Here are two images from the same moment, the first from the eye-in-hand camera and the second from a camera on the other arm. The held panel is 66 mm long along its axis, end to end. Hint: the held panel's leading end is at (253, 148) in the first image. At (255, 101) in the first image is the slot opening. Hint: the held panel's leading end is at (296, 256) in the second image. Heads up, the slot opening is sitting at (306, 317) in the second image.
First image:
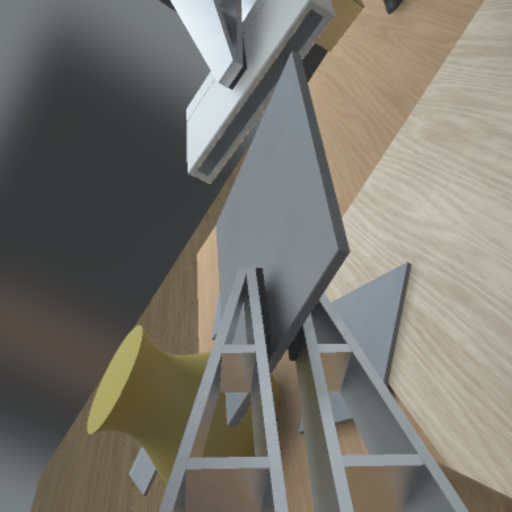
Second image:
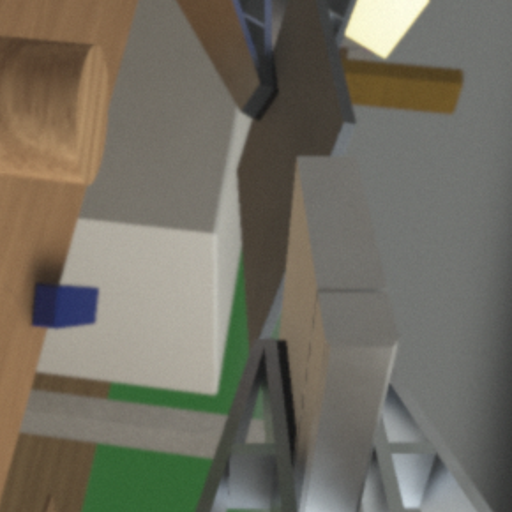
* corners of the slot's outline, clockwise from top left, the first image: (311, 9), (324, 18), (208, 177), (197, 171)
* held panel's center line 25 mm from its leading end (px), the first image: (261, 211)
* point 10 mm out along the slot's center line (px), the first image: (257, 122)
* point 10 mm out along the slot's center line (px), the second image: (300, 276)
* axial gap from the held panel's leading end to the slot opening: 0.0187 m
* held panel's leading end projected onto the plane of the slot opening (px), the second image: (306, 329)
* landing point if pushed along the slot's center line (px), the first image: (248, 109)

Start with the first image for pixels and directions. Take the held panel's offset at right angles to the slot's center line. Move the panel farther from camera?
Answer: No

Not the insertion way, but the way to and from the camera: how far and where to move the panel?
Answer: 1.8 mm closer to the camera

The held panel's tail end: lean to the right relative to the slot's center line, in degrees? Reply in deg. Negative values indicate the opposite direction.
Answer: 0

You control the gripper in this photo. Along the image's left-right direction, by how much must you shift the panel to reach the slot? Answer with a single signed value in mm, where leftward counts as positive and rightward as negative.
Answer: -2.1 mm

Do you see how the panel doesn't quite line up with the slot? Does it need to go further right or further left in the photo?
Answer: It needs to go further right.

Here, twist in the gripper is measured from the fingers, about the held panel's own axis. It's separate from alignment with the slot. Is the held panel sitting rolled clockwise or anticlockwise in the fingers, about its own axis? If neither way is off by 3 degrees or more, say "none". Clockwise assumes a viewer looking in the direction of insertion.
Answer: clockwise

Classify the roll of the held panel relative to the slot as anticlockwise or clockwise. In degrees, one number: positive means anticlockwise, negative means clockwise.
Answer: +13

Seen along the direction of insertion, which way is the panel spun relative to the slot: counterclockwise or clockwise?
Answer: It's spun counterclockwise.
